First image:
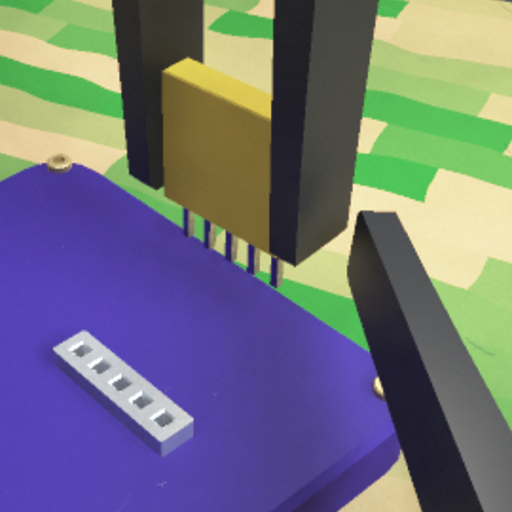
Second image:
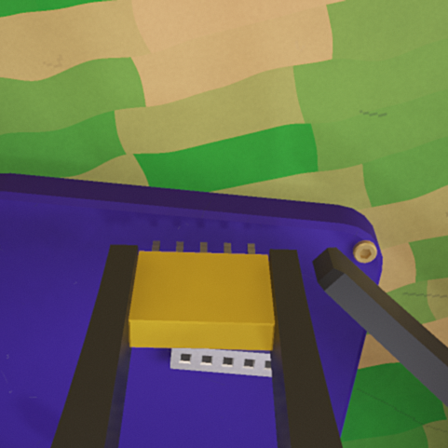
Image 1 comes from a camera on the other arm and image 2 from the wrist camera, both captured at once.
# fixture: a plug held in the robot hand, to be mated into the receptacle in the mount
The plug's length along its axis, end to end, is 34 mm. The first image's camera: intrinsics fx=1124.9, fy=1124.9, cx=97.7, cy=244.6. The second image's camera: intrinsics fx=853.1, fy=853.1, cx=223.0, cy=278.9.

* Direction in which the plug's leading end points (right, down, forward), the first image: [0.05, 0.79, 0.61]
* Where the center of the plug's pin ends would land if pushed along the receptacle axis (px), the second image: (203, 241)
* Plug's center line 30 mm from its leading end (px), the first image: (235, 110)
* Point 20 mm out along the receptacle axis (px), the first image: (113, 286)
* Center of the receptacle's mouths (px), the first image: (120, 382)
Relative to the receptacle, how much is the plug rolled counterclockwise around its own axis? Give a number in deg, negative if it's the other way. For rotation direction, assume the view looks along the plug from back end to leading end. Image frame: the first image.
+4
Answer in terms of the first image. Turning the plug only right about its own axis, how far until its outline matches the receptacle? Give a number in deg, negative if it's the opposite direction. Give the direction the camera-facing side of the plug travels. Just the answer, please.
-4
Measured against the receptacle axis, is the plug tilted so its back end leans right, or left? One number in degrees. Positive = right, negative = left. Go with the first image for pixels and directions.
+1
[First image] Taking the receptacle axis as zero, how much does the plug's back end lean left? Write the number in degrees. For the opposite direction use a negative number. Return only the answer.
-1
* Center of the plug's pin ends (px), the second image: (203, 245)
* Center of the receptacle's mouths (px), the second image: (227, 361)
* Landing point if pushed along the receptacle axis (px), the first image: (230, 266)
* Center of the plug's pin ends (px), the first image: (230, 258)
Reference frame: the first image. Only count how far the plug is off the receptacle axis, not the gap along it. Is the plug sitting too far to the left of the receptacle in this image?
No
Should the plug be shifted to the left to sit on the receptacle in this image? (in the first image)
Yes
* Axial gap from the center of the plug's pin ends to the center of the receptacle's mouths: 2 mm
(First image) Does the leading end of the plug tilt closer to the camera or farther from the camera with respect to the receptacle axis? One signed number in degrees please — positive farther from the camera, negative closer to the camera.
-1
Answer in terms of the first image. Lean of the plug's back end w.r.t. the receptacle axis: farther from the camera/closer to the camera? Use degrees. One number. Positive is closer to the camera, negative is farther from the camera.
-1
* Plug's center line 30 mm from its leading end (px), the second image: (201, 324)
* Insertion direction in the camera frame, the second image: [-0.01, -0.54, 0.84]
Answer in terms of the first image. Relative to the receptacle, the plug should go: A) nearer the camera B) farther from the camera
A
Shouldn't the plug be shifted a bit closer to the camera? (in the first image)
Yes
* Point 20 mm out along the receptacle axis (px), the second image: (228, 418)
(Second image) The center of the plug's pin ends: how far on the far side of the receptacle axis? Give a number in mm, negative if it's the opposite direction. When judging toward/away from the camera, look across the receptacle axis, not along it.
-33
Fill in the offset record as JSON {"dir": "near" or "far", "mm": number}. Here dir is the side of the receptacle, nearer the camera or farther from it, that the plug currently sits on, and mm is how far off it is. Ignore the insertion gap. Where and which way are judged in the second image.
{"dir": "near", "mm": 33}
